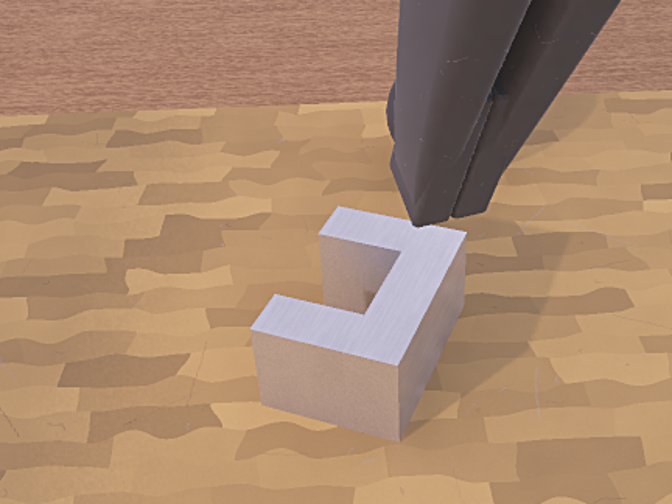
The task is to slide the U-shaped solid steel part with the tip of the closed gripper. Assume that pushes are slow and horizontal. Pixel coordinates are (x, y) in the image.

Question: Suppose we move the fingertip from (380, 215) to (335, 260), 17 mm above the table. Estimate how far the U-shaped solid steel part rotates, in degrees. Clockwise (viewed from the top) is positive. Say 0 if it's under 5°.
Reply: -24
